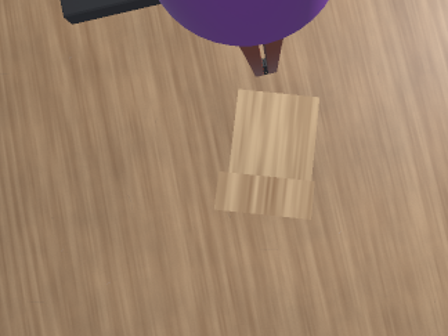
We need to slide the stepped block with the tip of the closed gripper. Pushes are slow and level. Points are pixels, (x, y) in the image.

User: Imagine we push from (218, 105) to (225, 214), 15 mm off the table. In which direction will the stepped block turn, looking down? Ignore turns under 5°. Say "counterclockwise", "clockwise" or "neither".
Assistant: counterclockwise

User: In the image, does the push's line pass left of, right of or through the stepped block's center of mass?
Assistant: Left of it

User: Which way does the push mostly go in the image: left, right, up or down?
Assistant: down
